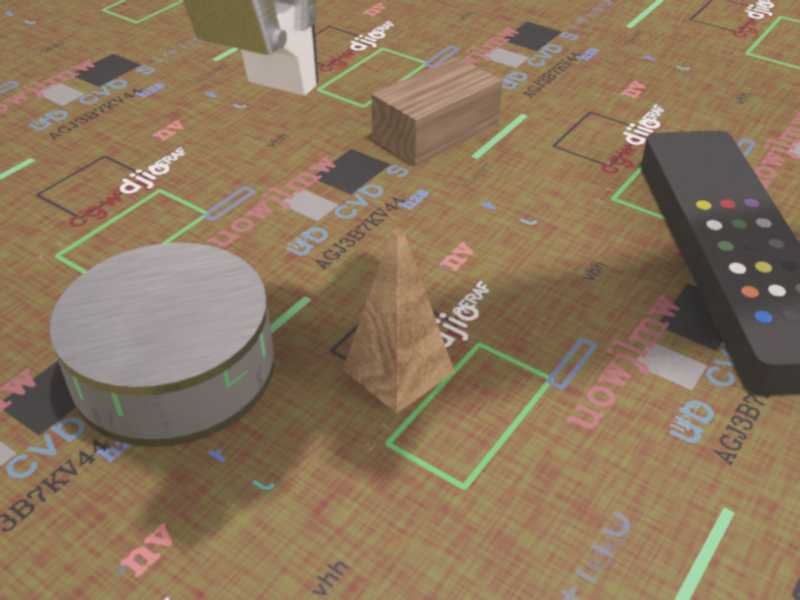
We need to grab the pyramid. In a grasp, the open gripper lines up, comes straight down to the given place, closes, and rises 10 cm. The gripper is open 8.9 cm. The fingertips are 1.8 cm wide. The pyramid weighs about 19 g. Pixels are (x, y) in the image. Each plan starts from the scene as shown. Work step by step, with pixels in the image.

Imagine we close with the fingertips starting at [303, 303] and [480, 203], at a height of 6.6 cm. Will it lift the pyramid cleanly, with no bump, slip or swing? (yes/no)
Way in: clear.
The fingers overlap it by 0.9 cm from their tips.
Width at the pads: 0.6 cm
Once gripped, the pads press on it about 10° from head-on.
Weight: about 19 g
Center of mass: [398, 336], 0.0 cm horizontally from the middle of where it's gripped
The pads can hold that.
Answer: yes

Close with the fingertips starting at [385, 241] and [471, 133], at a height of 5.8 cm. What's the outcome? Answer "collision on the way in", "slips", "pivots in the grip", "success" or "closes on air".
Way in: a finger hits the pyramid at [395, 230].
Answer: collision on the way in

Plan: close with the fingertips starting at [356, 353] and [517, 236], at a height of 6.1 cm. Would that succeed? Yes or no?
Way in: clear.
Between the pads: nothing. They close 1.0 cm to the side of it.
Answer: No

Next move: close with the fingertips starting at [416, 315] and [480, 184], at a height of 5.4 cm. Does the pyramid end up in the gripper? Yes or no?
Way in: clear.
The fingers overlap it by 1.0 cm from their tips.
They only catch its edge, so the first finger pushes it aside.
Answer: No

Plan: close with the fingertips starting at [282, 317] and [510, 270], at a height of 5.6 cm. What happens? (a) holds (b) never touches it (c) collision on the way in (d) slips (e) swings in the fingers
Way in: clear.
The fingers overlap it by 1.1 cm from their tips.
They meet a corner or a slope.
That's too steep for friction to hold.
Answer: d

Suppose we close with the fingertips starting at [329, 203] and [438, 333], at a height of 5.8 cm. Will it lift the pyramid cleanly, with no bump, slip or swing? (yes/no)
Way in: clear.
The fingers overlap it by 1.7 cm from their tips.
Width at the pads: 1.1 cm
Once gripped, the pads press on it about 10° from head-on.
Weight: about 19 g
Center of mass: [398, 336], 0.1 cm horizontally from the middle of where it's gripped
The pads can hold that.
Answer: yes

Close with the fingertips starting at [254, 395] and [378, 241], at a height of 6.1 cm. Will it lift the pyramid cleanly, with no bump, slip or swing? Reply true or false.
Way in: clear.
The fingers overlap it by 1.1 cm from their tips.
They only catch its edge, so the first finger pushes it aside.
Answer: false

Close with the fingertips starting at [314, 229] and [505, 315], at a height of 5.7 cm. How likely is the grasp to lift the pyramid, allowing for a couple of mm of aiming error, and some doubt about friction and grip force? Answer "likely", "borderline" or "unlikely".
Way in: clear.
The fingers overlap it by 1.7 cm from their tips.
Width at the pads: 1.1 cm
Once gripped, the pads press on it about 10° from head-on.
Weight: about 19 g
Center of mass: [398, 336], 0.0 cm horizontally from the middle of where it's gripped
The pads can hold that.
Answer: likely
